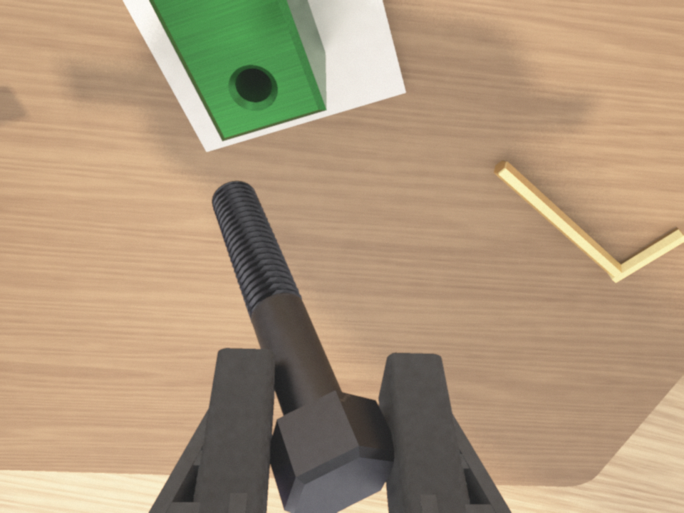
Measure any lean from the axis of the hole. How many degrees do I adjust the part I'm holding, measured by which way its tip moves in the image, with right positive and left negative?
19°
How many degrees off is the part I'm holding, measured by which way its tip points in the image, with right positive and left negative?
-19°
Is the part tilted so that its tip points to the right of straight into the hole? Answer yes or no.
no
